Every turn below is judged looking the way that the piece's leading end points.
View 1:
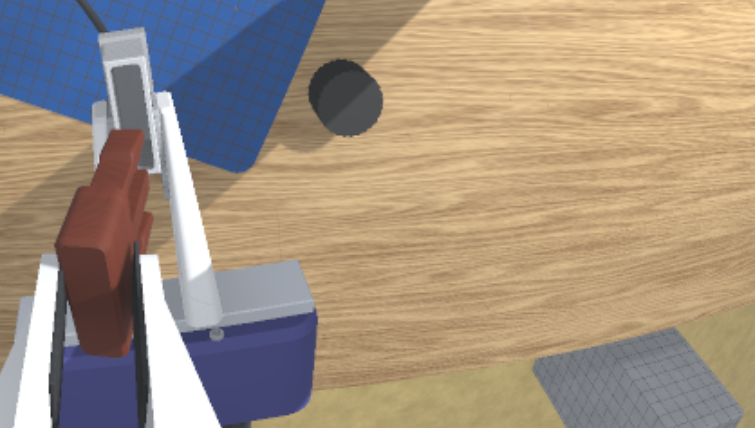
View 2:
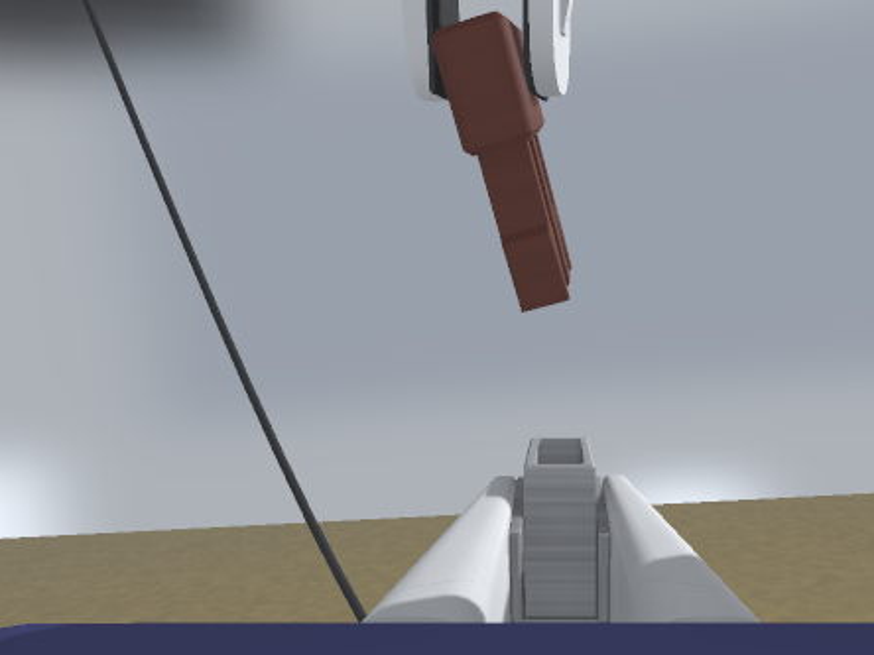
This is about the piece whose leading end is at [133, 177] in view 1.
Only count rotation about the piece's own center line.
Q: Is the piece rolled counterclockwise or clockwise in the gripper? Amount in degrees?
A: 8.0° counterclockwise

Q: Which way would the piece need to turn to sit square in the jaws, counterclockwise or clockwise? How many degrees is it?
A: 8.0° clockwise
